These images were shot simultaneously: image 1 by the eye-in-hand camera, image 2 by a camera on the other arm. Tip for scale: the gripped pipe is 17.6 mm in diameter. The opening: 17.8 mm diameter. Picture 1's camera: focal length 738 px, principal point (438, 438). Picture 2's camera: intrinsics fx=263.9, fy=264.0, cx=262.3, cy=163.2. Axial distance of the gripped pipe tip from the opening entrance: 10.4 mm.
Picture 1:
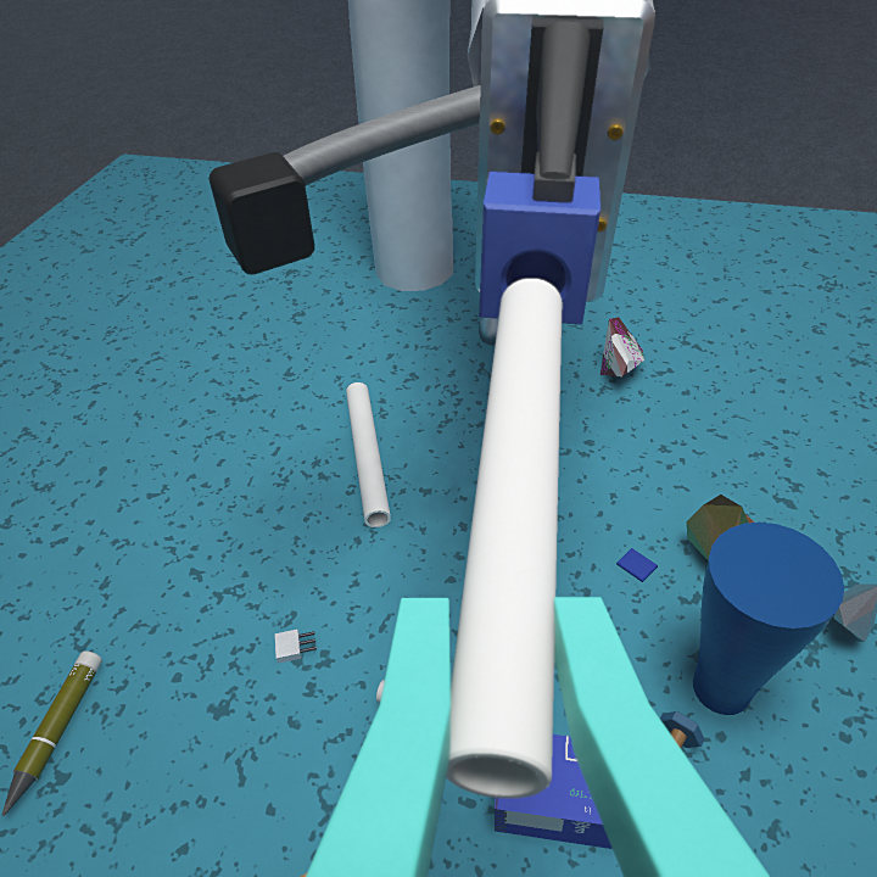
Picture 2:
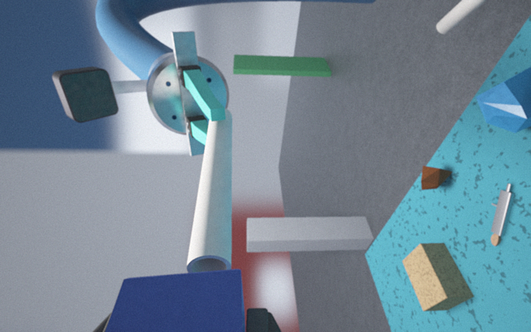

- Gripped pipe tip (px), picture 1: (531, 305)
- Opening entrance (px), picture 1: (535, 281)
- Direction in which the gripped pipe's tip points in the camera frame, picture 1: [0.13, -0.68, 0.72]
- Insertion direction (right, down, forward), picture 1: [0.13, -0.68, 0.72]
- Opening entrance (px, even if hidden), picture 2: (202, 295)
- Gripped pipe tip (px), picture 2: (209, 268)
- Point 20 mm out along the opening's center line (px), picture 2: (206, 249)
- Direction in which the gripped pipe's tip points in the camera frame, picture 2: [0.09, 0.59, -0.80]
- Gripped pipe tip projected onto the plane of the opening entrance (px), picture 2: (207, 294)
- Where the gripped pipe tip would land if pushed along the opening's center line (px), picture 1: (532, 286)
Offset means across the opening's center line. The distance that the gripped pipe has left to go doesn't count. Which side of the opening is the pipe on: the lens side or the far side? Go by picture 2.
the lens side
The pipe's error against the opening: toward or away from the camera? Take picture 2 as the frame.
Toward
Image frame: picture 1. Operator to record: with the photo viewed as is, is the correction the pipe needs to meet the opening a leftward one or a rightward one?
Rightward
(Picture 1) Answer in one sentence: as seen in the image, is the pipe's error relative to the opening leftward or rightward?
Its error is leftward.
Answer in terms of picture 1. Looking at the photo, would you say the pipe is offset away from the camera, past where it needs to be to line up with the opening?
Yes
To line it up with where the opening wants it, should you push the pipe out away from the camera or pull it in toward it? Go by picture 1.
Pull in
